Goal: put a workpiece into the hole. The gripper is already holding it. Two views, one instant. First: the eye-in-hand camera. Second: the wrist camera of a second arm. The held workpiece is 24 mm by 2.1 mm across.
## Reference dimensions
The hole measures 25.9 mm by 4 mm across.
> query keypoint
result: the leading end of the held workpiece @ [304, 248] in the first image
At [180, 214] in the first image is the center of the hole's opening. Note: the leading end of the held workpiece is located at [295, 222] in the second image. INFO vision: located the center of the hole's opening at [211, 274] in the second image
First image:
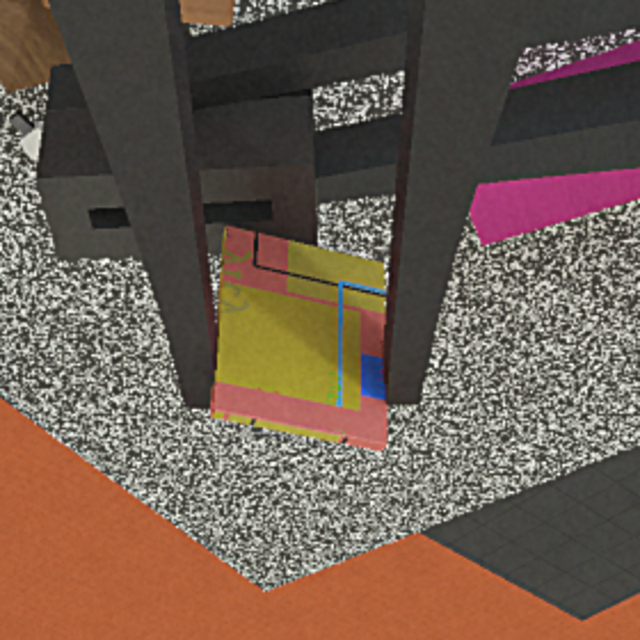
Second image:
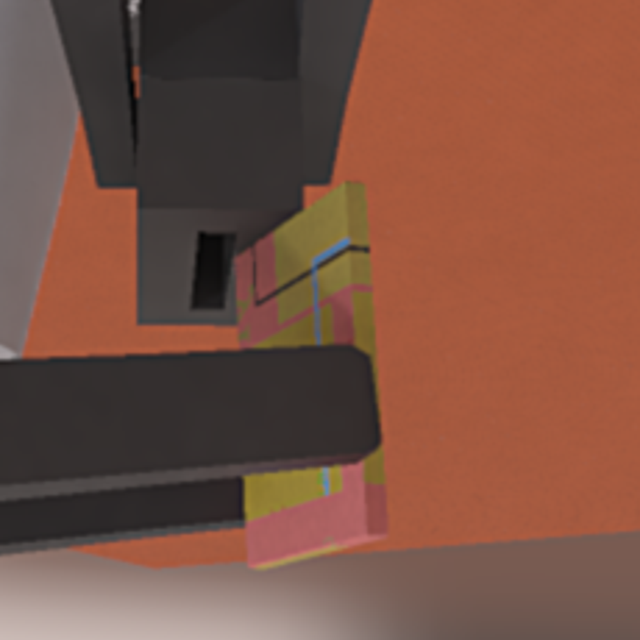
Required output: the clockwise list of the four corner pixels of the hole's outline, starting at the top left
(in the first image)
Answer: [87, 208], [271, 199], [273, 220], [92, 229]
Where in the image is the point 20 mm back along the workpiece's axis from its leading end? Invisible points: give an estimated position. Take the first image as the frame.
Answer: [301, 358]
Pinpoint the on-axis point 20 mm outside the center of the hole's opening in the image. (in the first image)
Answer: [175, 322]
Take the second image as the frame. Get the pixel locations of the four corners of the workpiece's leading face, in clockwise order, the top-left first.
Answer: [235, 256], [344, 180], [365, 182], [253, 258]
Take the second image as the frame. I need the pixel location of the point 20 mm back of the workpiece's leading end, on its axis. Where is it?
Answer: [306, 424]
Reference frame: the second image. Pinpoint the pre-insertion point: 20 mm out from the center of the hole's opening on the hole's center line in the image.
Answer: [212, 456]
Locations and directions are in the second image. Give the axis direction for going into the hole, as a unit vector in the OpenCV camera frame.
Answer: [0.01, -0.95, 0.32]
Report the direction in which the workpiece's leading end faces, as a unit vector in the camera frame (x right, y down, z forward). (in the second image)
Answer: [-0.03, -0.96, 0.29]
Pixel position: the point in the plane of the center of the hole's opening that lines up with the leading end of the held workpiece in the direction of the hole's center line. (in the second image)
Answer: [295, 217]
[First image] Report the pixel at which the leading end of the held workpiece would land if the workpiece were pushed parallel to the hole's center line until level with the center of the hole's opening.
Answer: [304, 245]
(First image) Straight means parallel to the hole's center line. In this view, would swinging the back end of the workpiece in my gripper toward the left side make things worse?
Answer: Yes
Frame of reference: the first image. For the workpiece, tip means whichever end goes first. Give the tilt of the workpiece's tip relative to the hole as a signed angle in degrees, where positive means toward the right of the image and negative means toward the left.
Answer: +1.9°
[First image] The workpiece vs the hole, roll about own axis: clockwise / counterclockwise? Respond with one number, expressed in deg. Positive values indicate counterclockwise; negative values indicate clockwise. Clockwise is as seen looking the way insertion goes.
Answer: -21.0
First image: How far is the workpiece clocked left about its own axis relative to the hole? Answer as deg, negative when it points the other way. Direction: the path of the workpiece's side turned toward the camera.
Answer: -21.0
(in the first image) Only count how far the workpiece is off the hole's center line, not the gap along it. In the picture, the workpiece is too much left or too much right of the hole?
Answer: Too much right
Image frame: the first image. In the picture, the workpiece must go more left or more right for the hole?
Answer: More left
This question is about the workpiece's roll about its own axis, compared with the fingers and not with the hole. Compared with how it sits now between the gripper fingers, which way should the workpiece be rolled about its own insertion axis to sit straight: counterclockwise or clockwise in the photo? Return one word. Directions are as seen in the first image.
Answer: counterclockwise
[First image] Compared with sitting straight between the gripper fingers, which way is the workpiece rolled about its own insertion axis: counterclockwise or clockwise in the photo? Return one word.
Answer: clockwise
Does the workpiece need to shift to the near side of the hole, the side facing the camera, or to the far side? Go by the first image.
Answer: near
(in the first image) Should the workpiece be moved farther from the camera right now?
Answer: No
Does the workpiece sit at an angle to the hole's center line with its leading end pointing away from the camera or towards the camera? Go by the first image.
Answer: towards
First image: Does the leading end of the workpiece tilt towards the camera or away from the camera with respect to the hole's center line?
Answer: towards
